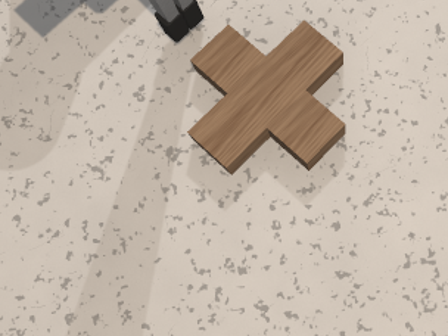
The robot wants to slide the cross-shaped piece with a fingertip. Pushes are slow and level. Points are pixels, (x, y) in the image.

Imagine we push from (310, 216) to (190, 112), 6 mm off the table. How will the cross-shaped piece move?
It slides, and turns clockwise by about 45° (seen from above).
